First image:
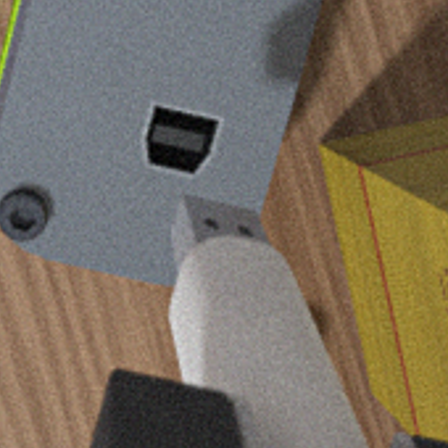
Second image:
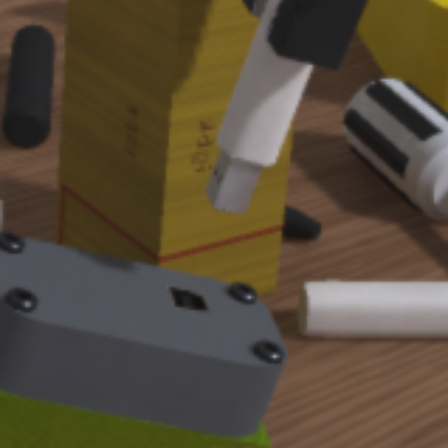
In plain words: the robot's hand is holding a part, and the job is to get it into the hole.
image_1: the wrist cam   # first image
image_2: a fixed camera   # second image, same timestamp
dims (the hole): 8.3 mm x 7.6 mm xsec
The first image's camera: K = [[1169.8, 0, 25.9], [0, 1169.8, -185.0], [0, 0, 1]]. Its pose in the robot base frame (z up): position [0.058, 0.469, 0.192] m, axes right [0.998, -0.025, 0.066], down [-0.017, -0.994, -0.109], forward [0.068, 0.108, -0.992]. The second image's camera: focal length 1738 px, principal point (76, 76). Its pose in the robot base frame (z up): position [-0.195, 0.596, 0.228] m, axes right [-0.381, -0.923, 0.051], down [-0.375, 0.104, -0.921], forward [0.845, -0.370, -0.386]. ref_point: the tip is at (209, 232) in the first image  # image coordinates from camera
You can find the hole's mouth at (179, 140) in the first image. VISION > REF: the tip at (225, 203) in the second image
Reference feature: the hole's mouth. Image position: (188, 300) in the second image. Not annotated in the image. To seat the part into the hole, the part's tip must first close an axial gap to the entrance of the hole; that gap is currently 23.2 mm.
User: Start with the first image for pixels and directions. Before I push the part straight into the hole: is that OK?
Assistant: Yes. It's lined up and straight, so slide it straight in.
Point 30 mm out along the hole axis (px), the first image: (219, 266)
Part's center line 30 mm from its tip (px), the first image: (270, 419)
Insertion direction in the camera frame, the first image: [-0.01, -0.14, 0.99]
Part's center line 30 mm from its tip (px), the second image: (275, 73)
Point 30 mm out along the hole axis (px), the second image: (236, 175)
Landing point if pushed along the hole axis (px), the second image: (188, 299)
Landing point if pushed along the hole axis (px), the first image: (179, 140)
